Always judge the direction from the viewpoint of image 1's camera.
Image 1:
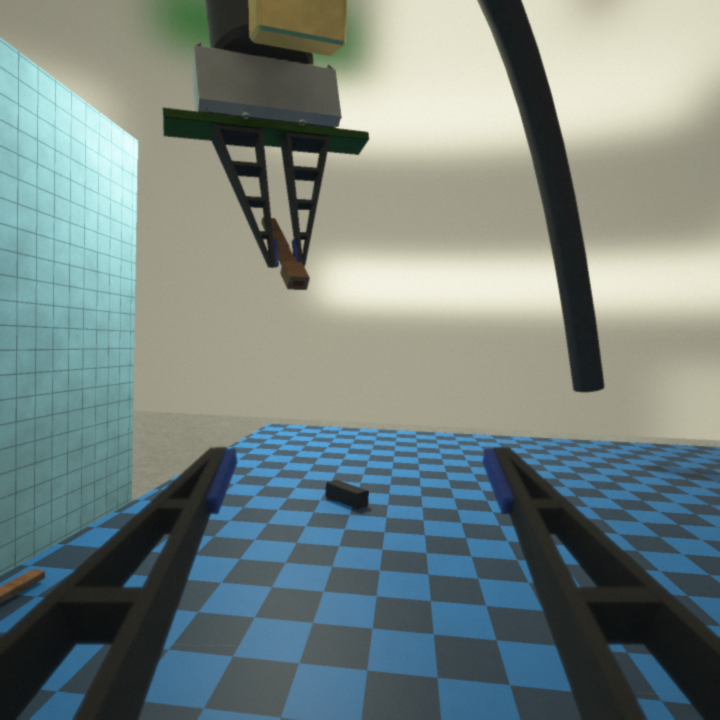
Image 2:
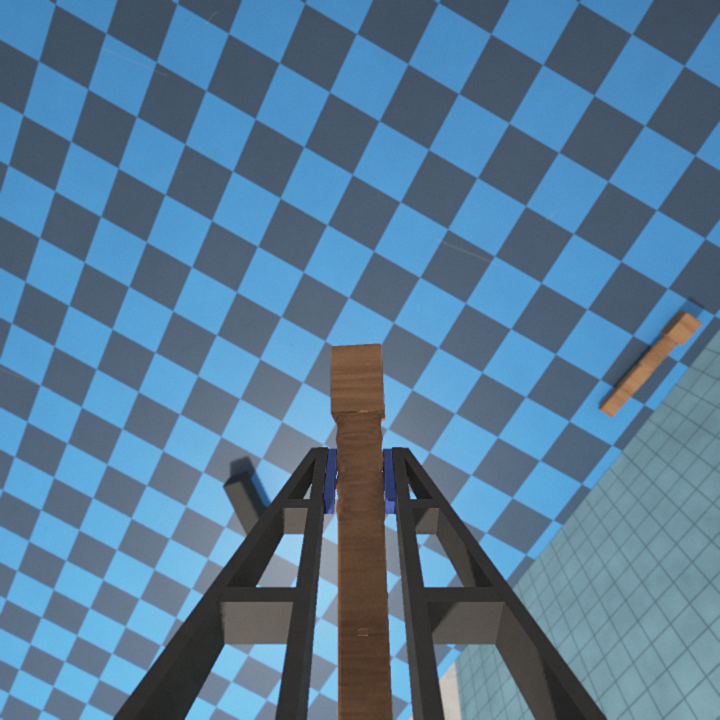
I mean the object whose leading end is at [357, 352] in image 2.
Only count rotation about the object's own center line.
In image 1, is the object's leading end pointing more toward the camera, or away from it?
Toward
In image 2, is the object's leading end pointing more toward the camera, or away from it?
Away
